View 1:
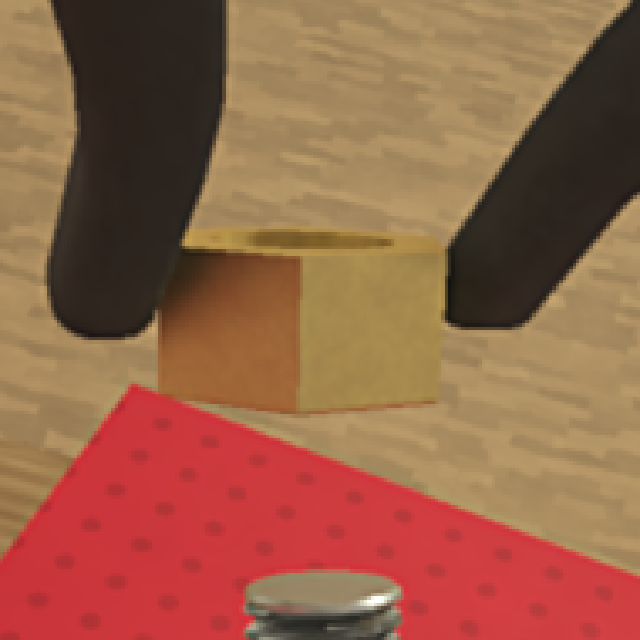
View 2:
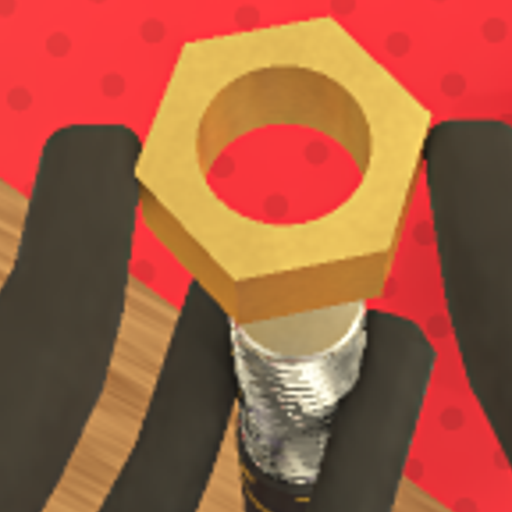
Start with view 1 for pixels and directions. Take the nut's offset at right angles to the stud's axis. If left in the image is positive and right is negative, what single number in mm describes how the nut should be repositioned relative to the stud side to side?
-1 mm

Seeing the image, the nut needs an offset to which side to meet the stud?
The right

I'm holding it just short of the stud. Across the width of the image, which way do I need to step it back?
To the right.

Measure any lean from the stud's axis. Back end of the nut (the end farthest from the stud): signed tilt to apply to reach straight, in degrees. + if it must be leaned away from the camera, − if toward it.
4.9°

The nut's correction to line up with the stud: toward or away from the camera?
Toward

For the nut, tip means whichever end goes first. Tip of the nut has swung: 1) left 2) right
1
